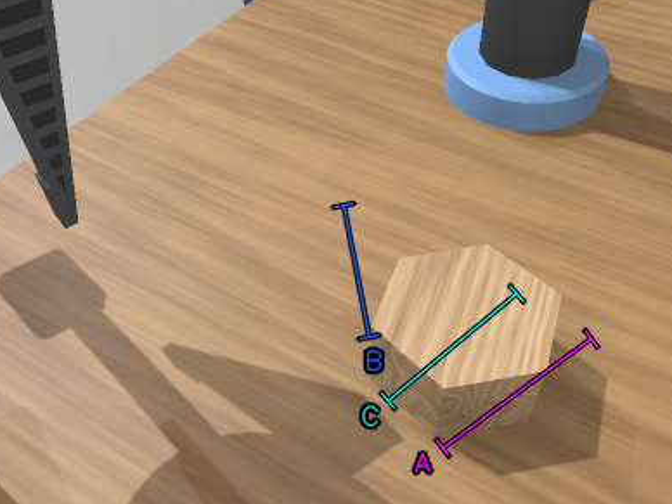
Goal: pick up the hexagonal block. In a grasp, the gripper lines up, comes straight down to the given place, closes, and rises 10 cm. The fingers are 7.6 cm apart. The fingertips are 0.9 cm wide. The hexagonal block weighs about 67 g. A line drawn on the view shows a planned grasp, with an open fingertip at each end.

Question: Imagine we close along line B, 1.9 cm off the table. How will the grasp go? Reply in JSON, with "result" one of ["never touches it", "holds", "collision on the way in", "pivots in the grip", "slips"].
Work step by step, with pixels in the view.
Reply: Open fingertips: [343, 205] and [369, 337]
Way in: a finger hits the hexagonal block at [385, 323].
Answer: {"result": "collision on the way in"}
